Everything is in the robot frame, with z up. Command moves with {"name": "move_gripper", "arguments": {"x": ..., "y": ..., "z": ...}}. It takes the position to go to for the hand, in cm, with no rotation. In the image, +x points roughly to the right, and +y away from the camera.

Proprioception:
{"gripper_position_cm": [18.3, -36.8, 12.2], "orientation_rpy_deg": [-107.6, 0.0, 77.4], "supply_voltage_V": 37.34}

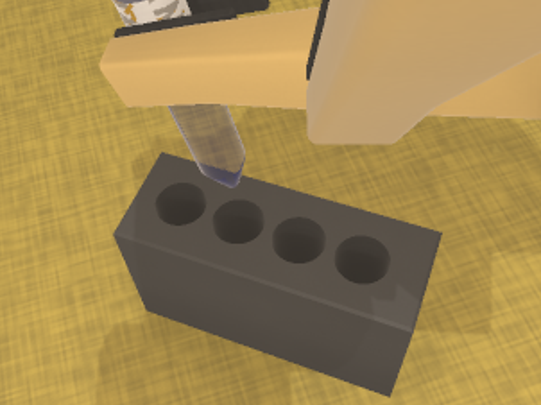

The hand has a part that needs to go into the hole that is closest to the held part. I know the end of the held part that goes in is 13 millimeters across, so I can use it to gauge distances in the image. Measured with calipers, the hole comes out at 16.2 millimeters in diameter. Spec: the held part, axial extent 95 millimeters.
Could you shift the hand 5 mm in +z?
{"name": "move_gripper", "arguments": {"x": 18.3, "y": -36.8, "z": 12.7}}
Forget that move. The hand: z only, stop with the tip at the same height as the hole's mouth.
{"name": "move_gripper", "arguments": {"x": 18.3, "y": -36.8, "z": 10.1}}
